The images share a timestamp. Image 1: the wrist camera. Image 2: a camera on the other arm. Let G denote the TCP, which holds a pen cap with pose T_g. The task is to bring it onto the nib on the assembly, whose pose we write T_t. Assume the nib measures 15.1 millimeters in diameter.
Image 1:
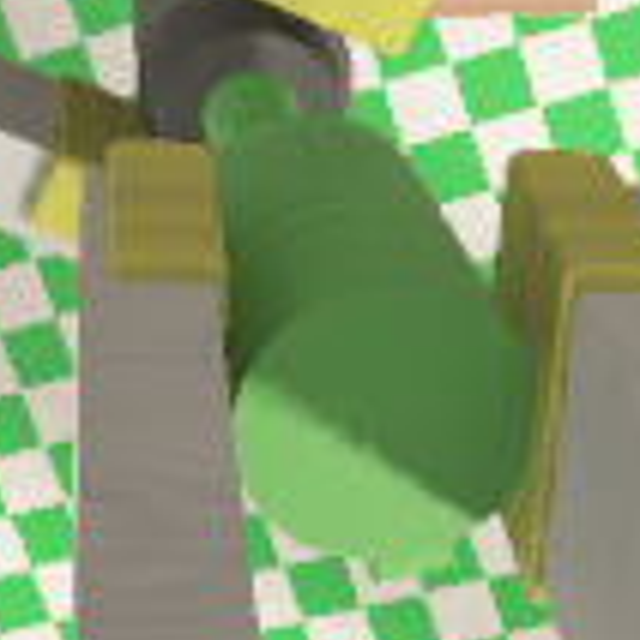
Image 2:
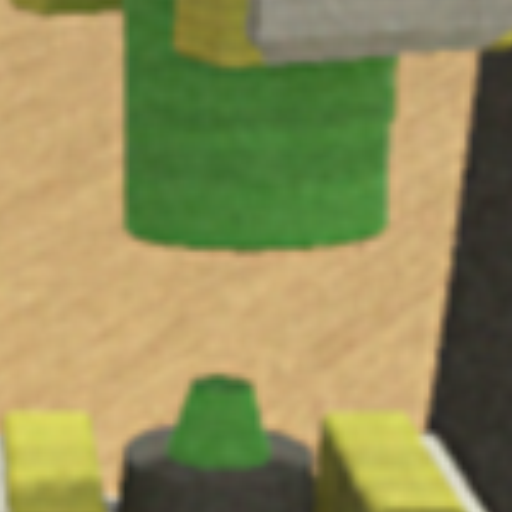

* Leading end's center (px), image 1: (301, 233)
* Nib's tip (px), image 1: (255, 138)
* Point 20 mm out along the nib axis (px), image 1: (275, 234)
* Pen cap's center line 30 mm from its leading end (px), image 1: (382, 414)
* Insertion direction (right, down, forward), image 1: [0.03, -0.41, 0.91]
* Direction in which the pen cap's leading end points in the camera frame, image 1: [-0.05, -0.41, 0.91]
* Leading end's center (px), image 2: (254, 230)
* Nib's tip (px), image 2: (221, 383)
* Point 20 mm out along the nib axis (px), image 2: (236, 98)
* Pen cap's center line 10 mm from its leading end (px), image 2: (256, 86)
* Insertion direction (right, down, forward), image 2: [0.00, 0.92, 0.39]
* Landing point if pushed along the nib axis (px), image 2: (246, 367)
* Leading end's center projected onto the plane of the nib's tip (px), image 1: (290, 185)
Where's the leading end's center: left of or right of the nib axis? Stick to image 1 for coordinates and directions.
Right
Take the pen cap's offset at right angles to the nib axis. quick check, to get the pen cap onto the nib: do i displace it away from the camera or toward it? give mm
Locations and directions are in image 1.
toward the camera, 4.3 mm
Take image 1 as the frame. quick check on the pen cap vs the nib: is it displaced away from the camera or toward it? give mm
away from the camera, 4.3 mm
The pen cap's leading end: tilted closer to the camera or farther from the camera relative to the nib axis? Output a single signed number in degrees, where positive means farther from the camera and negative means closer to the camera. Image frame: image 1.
-1
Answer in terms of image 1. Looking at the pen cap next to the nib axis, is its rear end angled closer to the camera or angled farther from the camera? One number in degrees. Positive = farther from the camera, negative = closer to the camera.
1
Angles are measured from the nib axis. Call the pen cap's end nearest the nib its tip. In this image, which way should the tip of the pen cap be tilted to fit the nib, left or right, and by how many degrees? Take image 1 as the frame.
Right, 4 degrees
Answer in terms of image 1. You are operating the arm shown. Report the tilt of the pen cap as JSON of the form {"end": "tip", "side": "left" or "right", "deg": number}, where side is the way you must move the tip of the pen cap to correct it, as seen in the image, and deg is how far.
{"end": "tip", "side": "right", "deg": 4}
